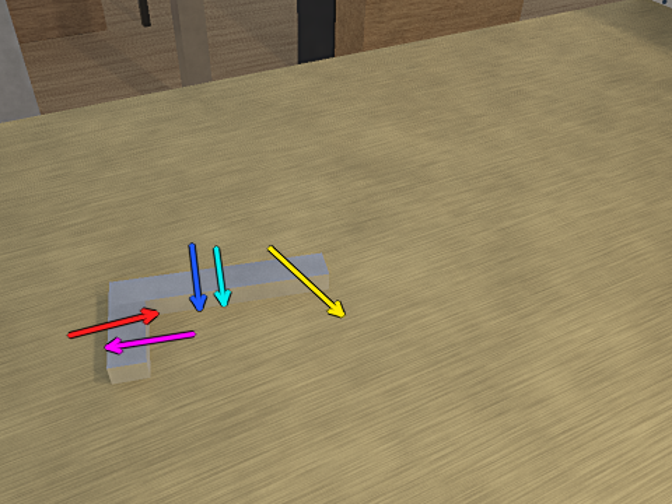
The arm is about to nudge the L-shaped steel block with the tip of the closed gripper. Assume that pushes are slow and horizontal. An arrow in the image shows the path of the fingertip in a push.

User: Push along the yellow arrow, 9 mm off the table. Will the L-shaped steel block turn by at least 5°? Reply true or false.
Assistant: true
